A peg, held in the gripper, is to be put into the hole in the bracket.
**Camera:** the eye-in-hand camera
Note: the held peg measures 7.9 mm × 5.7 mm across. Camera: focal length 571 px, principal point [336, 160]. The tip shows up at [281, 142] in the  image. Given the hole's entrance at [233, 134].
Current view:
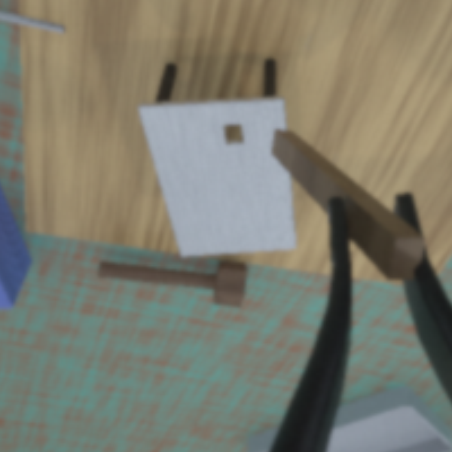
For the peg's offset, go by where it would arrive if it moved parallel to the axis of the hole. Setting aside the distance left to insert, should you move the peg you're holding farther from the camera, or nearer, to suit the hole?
Farther
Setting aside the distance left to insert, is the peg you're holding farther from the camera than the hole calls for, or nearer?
Nearer
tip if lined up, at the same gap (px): [229, 179]
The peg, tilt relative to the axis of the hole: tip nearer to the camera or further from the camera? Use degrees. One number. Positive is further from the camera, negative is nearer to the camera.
25.5
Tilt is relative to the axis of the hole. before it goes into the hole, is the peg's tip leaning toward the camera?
no
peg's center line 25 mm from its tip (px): [305, 164]
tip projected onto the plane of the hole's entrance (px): [281, 98]
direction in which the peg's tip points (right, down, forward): [-0.34, -0.27, 0.90]
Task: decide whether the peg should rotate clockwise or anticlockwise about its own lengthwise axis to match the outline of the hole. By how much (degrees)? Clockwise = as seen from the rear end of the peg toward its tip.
Hard to tell from this view: somewhere between 6.0 degrees clockwise and 25.0 degrees anticlockwise. I'd look again from closer, or from another side.
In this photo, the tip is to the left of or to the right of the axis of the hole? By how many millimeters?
15.7 mm right
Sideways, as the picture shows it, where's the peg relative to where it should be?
Too far right
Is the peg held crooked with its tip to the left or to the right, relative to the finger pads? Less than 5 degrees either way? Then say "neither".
left
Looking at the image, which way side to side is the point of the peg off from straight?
Left
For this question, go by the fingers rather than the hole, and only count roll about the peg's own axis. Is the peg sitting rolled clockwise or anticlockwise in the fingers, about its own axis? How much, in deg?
Can't tell exactly from this view: probably between 37.0 degrees clockwise and 7.0 degrees clockwise. I'd look again from closer, or from another side.
